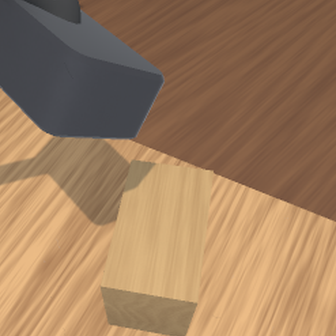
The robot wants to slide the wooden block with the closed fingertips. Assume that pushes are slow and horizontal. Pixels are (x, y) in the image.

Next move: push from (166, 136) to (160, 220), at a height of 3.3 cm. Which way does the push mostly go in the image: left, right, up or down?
down

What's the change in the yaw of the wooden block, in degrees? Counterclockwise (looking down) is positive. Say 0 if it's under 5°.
0
